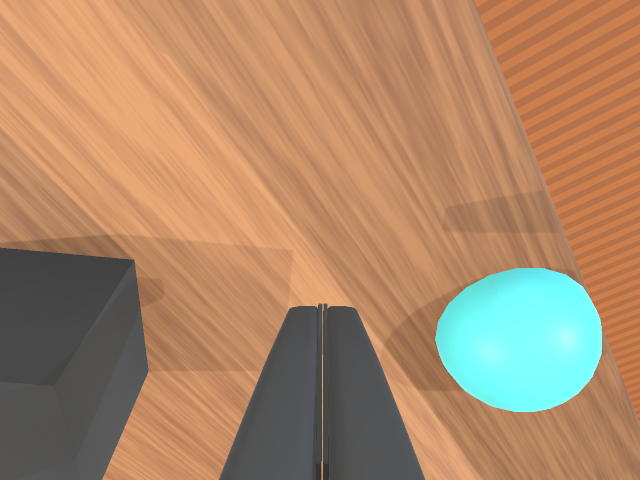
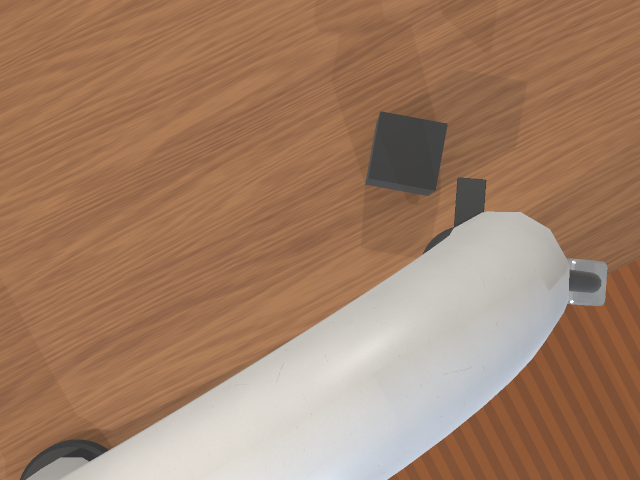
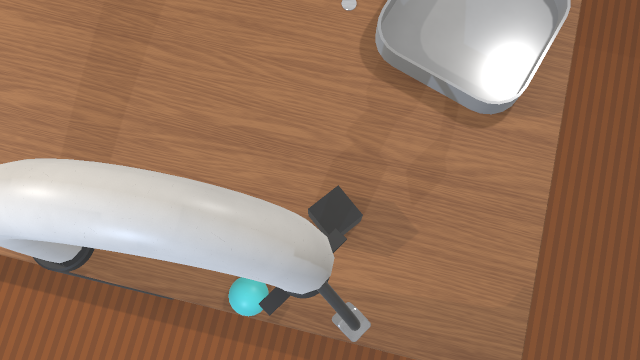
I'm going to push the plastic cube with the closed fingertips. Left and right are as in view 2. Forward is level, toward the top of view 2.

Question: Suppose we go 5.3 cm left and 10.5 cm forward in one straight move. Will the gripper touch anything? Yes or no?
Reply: Yes
